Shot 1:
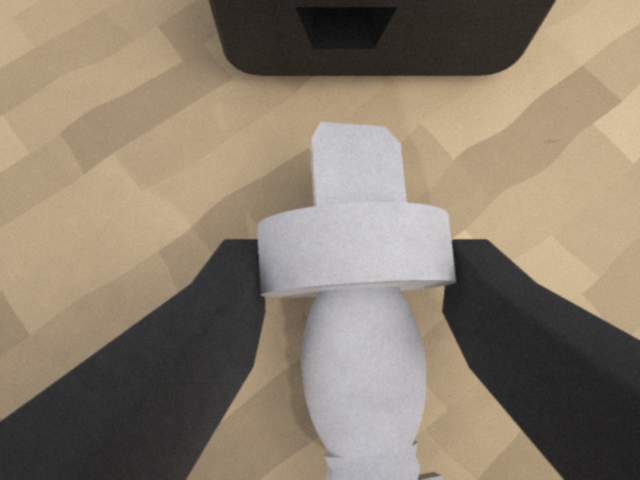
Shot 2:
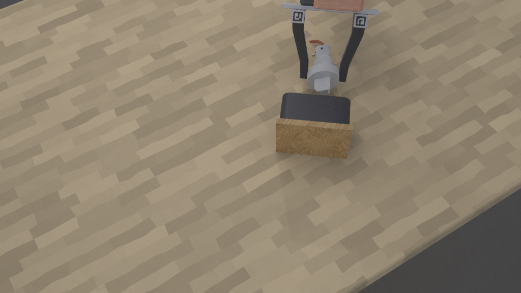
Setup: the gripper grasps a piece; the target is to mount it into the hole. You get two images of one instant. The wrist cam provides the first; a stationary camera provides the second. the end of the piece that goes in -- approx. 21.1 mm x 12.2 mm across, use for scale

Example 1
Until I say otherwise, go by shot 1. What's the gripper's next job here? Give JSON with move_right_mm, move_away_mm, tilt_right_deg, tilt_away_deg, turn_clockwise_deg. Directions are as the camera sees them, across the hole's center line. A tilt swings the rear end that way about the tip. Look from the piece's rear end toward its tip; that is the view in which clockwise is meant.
{"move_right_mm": 0.1, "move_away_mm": -0.3, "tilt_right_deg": -3, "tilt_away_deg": -7, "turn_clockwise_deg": -18}
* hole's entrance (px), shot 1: (344, 29)
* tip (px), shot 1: (346, 132)
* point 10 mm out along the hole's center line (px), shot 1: (345, 63)
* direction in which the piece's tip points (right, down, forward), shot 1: [-0.07, -0.98, 0.18]
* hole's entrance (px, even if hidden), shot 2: (322, 110)
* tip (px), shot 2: (323, 92)
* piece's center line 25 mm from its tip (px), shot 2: (323, 79)
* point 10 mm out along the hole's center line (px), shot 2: (322, 104)
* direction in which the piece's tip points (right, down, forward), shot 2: [-0.06, 0.78, -0.63]
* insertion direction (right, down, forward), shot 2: [-0.12, 0.84, -0.52]
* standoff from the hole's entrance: 28.8 mm
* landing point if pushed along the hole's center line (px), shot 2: (322, 110)
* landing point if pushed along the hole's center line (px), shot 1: (344, 30)
